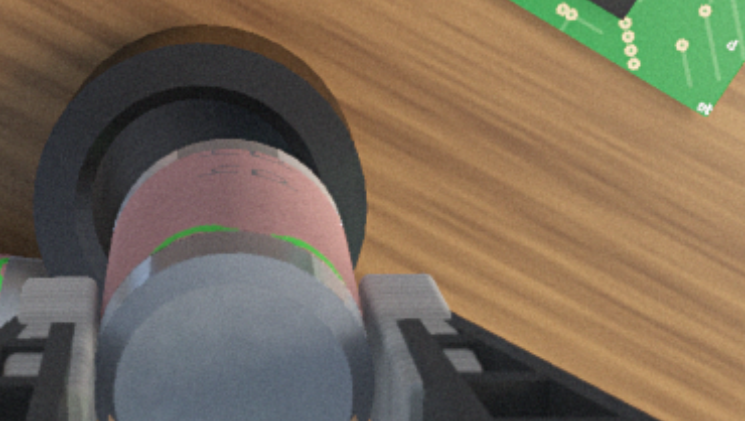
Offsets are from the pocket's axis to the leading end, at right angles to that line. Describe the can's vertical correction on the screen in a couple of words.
Move it down
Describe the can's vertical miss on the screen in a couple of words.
Too far up
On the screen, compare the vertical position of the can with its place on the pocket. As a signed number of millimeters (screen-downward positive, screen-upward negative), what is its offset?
-3.3 mm
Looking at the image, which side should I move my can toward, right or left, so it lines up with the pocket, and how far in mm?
Left, 3.9 mm
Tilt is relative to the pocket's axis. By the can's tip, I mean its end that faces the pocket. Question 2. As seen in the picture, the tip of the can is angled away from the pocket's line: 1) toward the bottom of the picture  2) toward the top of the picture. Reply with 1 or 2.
2
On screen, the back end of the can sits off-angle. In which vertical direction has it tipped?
Down
